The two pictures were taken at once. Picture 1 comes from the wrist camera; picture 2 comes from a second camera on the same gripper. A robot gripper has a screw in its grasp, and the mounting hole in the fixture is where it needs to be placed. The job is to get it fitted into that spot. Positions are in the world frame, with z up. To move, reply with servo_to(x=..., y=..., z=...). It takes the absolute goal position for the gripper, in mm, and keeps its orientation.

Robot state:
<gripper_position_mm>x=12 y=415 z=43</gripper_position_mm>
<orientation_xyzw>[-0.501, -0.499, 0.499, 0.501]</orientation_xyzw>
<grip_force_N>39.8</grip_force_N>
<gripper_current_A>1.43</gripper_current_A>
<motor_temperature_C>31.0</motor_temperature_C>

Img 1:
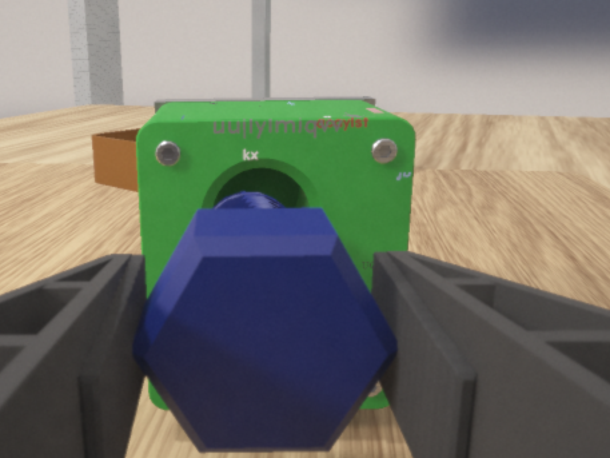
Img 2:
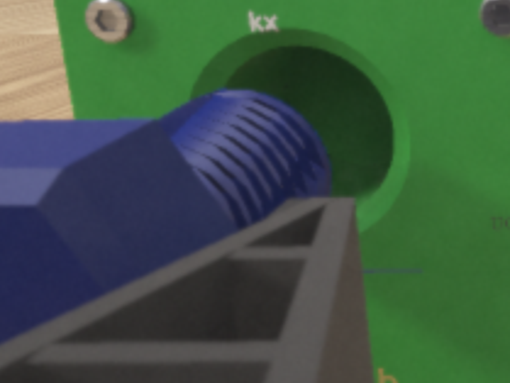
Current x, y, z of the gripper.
x=12 y=415 z=43
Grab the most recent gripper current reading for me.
1.43 A
